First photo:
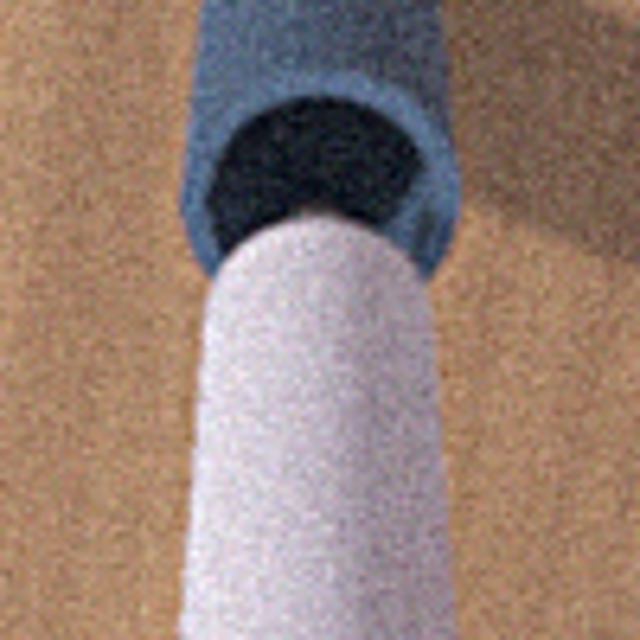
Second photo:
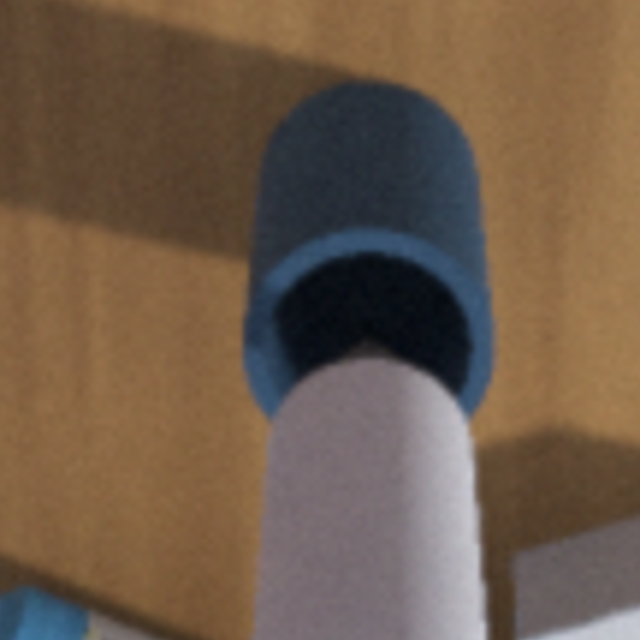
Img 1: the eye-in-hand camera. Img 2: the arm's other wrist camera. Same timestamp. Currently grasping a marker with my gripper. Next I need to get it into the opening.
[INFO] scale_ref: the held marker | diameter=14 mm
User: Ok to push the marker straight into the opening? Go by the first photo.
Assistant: Yes. It's lined up and straight, so guide it straight in.
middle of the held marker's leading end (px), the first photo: (319, 208)
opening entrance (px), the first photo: (320, 201)
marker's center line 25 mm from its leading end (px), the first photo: (319, 364)
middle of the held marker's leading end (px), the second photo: (369, 345)
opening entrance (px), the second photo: (368, 349)
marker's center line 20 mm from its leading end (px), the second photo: (369, 458)
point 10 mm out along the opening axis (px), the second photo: (368, 404)
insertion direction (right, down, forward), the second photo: [0.00, -0.39, 0.92]
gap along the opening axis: 0.2 mm
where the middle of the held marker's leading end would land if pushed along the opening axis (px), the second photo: (369, 344)
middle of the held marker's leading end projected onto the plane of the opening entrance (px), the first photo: (319, 207)

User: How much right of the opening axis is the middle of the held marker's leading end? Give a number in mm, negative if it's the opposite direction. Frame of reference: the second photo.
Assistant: 0.0
